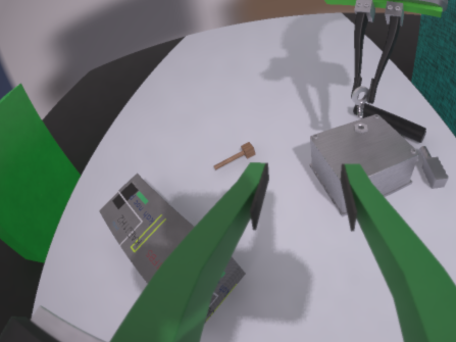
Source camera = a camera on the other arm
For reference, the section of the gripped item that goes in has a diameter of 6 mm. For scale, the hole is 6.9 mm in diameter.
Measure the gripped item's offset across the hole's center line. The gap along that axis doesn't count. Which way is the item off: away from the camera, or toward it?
away
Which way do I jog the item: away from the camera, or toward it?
toward
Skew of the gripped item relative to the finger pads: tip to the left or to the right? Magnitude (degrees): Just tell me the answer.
0 degrees
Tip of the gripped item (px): (360, 115)
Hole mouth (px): (361, 127)
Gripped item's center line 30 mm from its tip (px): (361, 91)
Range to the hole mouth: 27.5 cm
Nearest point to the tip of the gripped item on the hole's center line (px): (361, 118)
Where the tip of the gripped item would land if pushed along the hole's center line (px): (359, 124)
